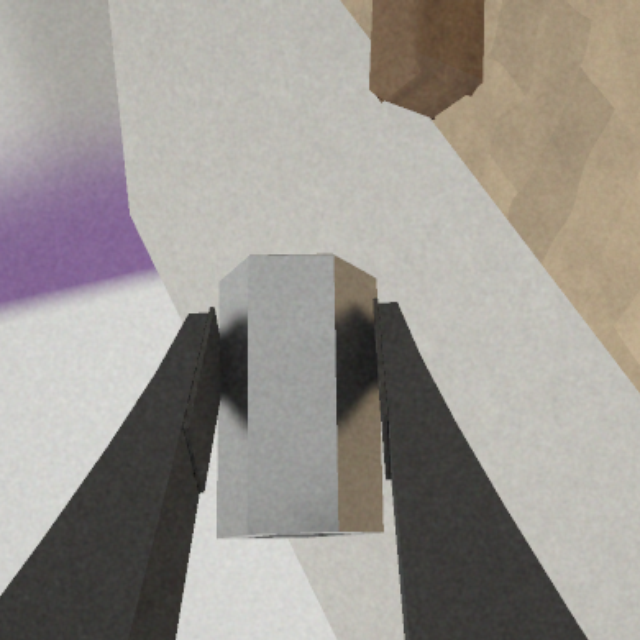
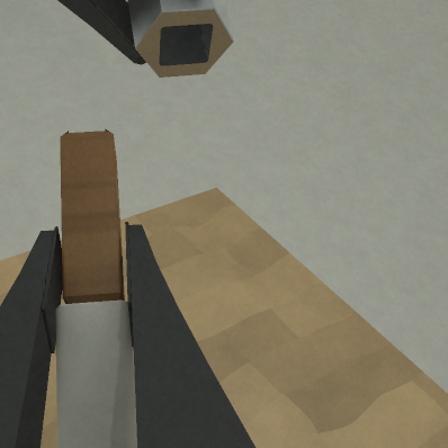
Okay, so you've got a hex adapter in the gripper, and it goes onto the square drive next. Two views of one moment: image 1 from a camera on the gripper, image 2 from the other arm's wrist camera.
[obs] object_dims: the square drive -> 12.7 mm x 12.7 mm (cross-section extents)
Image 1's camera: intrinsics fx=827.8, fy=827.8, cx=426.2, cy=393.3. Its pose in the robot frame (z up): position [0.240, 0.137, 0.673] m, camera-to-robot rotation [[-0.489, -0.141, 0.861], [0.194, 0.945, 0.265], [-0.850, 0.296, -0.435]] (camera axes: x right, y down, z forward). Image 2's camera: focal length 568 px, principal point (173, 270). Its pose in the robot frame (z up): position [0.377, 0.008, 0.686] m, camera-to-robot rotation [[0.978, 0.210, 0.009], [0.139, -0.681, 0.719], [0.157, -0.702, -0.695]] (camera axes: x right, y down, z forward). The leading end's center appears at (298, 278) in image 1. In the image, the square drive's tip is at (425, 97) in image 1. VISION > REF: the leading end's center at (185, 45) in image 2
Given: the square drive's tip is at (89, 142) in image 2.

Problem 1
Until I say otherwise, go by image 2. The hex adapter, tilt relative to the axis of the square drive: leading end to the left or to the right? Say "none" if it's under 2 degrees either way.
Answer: Right
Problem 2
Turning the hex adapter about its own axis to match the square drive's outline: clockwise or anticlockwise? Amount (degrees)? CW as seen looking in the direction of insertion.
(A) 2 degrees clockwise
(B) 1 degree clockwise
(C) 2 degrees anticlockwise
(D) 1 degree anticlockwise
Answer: A
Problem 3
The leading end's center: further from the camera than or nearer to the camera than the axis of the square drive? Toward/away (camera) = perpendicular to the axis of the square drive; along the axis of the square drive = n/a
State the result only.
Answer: Nearer
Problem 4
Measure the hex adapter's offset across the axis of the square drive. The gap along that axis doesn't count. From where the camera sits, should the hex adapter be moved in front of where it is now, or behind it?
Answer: behind
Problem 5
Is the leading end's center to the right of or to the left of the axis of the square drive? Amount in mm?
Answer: Right, 25.9 mm
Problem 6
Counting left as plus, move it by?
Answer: 25.9 mm
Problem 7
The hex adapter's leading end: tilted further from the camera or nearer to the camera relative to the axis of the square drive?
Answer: Nearer
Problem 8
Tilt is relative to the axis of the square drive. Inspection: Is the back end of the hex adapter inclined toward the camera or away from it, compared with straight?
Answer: The back end is inclined 2° away from the camera.
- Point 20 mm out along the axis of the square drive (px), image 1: (421, 226)
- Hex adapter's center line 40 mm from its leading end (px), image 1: (300, 525)
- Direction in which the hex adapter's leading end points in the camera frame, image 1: [-0.04, -0.98, 0.20]
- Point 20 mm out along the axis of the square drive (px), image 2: (86, 77)
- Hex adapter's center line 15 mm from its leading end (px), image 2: (176, 2)
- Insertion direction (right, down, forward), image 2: [0.09, 0.93, -0.36]
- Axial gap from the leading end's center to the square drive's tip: 22.6 mm
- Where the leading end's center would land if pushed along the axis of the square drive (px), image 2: (194, 119)
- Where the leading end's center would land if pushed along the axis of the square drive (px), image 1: (305, 149)
